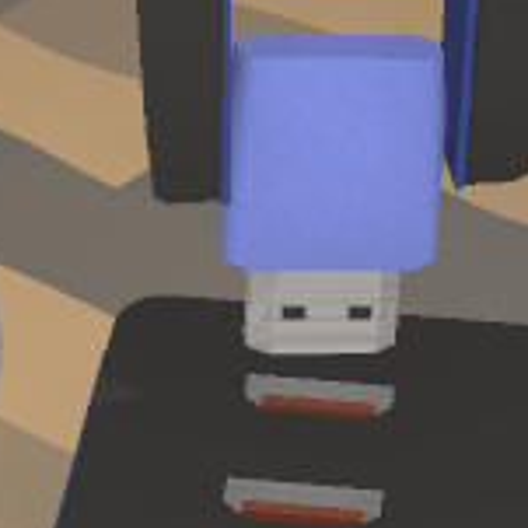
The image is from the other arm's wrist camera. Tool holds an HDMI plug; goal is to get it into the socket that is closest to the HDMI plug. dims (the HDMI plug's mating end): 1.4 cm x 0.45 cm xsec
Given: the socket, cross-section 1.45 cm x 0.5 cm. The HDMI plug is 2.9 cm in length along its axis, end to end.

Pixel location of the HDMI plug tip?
(320, 344)
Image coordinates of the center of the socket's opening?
(318, 397)
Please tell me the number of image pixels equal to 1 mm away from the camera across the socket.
6.9
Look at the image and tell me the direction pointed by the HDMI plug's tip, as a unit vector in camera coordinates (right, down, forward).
[-0.06, 0.95, 0.29]
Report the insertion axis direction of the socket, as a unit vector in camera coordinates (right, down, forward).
[-0.02, 0.85, 0.53]
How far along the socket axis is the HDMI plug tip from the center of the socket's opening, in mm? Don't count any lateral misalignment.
10.1 mm
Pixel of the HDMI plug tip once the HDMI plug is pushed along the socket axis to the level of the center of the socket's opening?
(317, 426)
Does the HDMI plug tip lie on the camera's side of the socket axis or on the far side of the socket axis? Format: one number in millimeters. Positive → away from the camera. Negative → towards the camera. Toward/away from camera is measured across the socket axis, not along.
-4.1
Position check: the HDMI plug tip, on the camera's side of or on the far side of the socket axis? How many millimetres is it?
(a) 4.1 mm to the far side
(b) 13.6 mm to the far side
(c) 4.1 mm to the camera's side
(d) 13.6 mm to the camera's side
c
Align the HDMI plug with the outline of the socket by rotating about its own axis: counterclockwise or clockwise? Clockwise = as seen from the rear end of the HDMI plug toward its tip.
Clockwise
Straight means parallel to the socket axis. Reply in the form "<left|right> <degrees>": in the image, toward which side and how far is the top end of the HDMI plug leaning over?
right 2
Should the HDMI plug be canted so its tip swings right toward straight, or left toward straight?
Right
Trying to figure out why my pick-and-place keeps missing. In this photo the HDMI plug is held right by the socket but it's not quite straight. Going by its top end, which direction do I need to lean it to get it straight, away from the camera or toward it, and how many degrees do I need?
Toward the camera, 15°
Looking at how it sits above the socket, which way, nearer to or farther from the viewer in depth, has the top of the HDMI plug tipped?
Away from the viewer
